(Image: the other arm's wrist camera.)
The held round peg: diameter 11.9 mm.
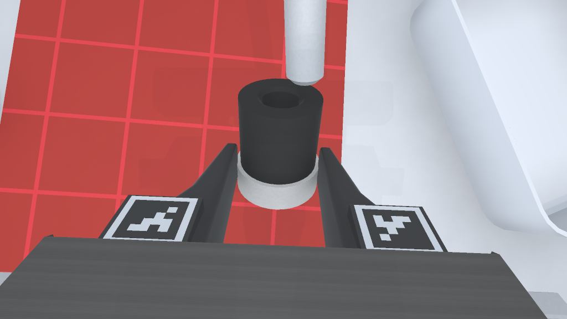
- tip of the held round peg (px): (304, 80)
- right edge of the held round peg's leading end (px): (317, 80)
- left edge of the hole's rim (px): (261, 95)
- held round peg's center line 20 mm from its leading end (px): (305, 14)
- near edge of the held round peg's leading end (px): (304, 85)
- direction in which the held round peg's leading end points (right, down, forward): [0.03, 0.81, 0.59]
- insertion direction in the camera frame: [-0.04, 0.79, 0.61]
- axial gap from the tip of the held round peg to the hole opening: 5 mm
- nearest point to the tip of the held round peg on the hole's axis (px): (281, 82)
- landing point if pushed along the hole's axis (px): (303, 94)

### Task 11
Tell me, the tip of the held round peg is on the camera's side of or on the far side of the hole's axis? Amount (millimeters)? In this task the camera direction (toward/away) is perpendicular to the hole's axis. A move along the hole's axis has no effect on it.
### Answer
far side, 2 mm

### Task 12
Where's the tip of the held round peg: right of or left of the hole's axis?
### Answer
right

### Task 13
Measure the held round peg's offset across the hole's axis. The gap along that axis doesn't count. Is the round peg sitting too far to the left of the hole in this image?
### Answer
No
